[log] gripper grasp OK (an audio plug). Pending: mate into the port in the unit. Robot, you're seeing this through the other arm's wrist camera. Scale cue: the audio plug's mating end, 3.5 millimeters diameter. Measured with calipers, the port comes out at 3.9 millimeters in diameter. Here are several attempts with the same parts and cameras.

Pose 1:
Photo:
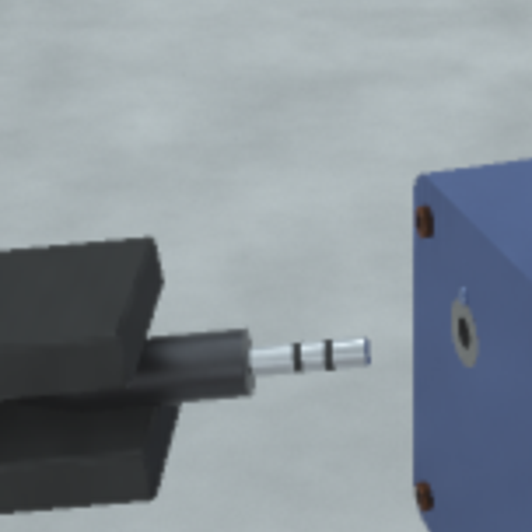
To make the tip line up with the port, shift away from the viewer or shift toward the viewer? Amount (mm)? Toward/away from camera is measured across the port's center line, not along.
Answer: 0 mm

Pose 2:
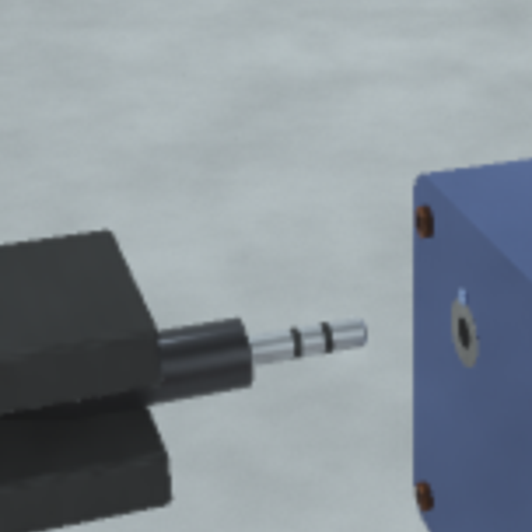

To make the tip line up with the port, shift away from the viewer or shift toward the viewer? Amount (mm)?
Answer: Away, 1 mm
